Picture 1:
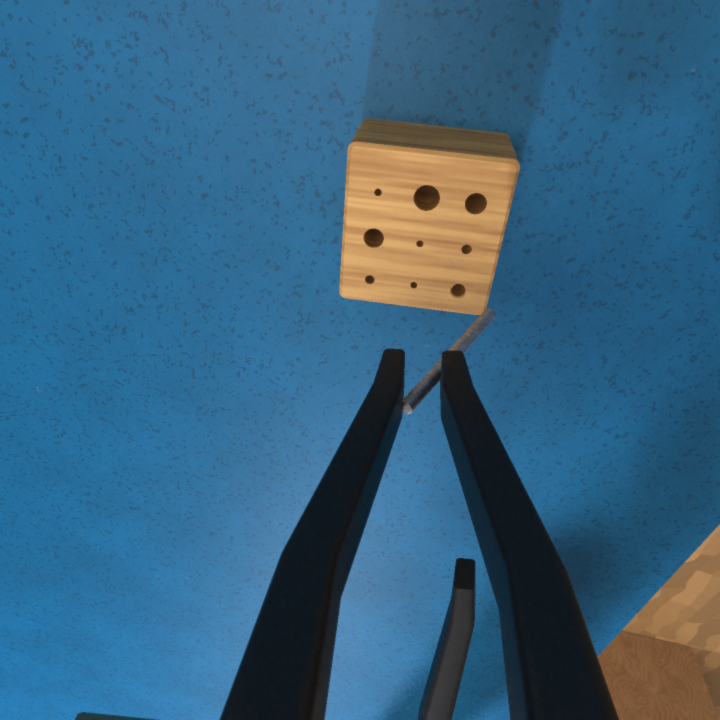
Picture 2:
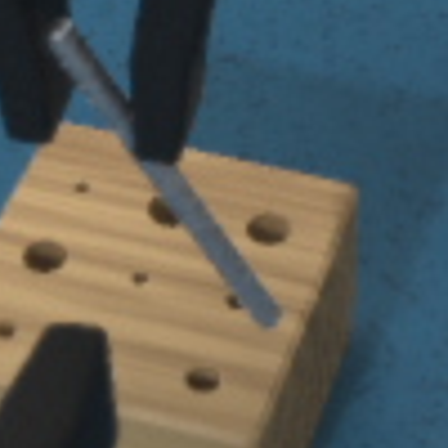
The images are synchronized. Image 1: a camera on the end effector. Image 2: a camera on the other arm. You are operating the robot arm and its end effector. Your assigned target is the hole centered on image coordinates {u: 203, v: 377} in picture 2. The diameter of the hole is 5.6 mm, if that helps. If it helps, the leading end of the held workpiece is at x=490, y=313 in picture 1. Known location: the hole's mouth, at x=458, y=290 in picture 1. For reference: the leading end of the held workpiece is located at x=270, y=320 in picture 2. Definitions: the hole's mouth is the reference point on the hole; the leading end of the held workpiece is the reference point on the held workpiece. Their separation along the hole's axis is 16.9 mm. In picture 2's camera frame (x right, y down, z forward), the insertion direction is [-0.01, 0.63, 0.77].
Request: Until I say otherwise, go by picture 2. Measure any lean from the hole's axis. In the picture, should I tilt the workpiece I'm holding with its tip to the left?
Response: Yes
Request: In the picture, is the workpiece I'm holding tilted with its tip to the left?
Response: No
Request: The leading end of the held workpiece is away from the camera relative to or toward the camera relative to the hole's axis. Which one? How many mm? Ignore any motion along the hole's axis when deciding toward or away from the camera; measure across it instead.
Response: Toward, 3 mm
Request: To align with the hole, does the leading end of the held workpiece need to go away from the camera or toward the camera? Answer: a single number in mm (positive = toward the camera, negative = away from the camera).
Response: -3
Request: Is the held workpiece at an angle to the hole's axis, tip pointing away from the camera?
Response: No
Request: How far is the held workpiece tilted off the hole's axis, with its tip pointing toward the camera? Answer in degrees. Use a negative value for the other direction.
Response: 5
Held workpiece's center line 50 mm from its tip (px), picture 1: x=425, y=386
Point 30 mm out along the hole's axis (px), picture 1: x=459, y=330
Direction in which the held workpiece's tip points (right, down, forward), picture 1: [0.56, -0.51, 0.65]
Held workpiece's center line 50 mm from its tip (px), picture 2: x=104, y=94
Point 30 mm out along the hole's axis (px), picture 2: x=195, y=253
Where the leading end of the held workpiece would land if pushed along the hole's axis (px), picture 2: x=271, y=387
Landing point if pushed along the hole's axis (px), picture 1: x=487, y=291
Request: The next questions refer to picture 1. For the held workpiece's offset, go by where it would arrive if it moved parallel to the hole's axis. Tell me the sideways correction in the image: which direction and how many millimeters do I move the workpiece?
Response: Left, 11 mm
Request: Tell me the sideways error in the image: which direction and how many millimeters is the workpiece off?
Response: Right, 11 mm
